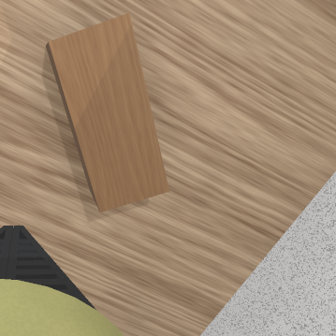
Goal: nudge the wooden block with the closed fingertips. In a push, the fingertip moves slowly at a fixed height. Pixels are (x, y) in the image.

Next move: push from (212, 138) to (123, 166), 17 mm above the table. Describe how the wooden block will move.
It slides, and turns clockwise by about 25° (seen from above).

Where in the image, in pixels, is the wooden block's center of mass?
(106, 117)

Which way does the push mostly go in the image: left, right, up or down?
left
